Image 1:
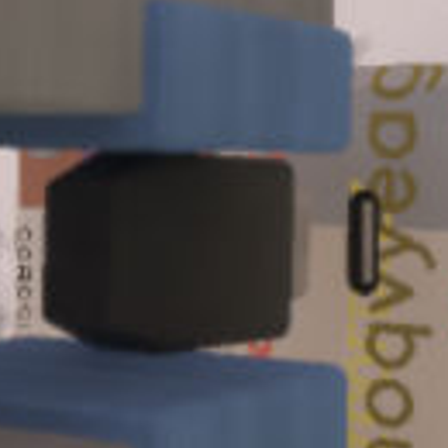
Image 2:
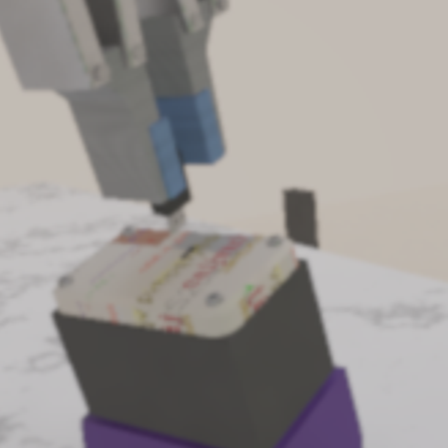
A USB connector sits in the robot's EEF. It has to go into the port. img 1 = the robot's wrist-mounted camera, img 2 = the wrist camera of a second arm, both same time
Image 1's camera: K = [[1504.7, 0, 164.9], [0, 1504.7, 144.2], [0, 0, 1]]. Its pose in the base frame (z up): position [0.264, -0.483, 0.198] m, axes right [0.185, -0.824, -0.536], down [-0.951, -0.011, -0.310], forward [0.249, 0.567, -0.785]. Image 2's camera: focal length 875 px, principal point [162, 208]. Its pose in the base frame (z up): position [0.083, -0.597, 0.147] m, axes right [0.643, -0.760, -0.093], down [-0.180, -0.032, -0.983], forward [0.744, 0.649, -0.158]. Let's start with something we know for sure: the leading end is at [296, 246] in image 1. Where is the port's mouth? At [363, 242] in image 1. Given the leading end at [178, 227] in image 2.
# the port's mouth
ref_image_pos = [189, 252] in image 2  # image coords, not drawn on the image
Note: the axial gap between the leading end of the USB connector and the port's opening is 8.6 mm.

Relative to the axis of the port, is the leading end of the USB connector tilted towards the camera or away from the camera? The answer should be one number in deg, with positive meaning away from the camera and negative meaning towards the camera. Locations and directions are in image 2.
0
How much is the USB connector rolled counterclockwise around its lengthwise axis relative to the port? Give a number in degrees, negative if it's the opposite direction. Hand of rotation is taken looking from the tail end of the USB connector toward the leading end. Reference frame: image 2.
0
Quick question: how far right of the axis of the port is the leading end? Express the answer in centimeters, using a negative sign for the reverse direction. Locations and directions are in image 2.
-0.10
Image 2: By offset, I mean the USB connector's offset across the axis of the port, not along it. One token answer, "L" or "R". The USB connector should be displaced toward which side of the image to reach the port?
R
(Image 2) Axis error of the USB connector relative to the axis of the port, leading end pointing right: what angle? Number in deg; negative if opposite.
-2
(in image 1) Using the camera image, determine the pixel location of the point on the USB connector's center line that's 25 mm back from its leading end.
[112, 251]
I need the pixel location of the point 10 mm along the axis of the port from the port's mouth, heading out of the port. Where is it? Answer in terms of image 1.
[303, 247]
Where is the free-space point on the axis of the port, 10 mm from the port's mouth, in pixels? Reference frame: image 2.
[180, 224]
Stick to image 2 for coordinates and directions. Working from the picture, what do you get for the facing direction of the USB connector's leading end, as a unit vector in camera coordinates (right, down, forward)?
[0.24, 0.90, 0.37]
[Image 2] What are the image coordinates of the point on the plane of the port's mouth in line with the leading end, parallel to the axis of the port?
[186, 251]
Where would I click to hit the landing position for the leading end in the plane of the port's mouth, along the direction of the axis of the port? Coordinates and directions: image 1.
[348, 241]
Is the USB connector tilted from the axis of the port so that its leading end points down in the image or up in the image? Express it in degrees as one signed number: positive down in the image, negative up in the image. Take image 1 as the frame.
2
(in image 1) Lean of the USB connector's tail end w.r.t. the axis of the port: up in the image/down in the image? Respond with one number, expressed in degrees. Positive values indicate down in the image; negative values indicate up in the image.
-2
